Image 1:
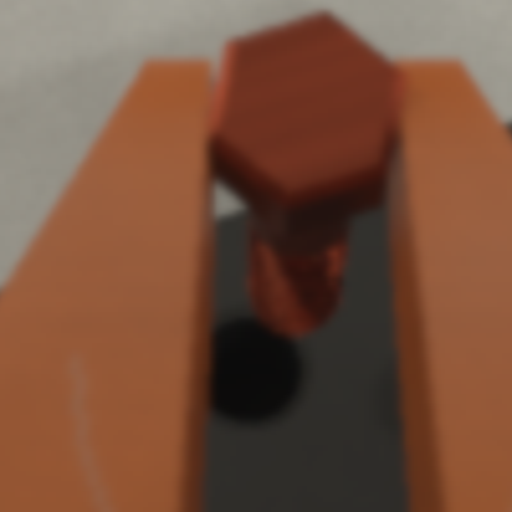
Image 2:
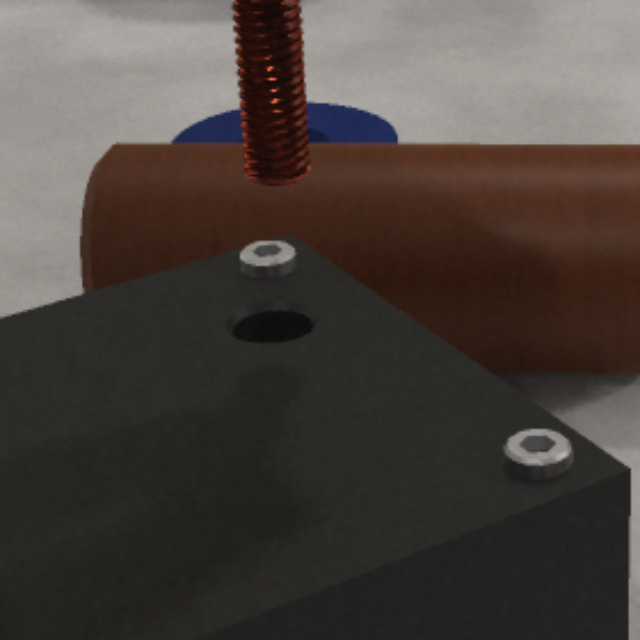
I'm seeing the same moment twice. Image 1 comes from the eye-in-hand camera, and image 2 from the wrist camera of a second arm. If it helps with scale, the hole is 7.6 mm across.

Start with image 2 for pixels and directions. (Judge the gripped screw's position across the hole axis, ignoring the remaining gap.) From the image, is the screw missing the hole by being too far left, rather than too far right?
No
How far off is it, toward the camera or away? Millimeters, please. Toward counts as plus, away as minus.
+3.0 mm
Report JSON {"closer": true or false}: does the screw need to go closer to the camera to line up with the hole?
{"closer": false}
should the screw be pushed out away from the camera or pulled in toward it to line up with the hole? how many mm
pushed out away from the camera, 3.0 mm
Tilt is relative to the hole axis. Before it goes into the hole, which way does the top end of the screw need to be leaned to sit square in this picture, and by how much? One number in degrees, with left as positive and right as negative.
2°
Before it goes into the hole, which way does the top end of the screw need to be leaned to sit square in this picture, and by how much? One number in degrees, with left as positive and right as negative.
2°
